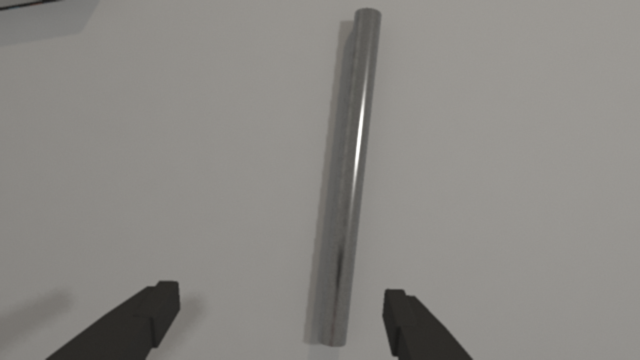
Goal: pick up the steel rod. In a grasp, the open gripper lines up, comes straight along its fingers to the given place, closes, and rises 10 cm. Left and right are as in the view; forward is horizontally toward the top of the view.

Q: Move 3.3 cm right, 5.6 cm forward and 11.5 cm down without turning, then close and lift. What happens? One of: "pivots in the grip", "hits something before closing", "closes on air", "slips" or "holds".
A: holds
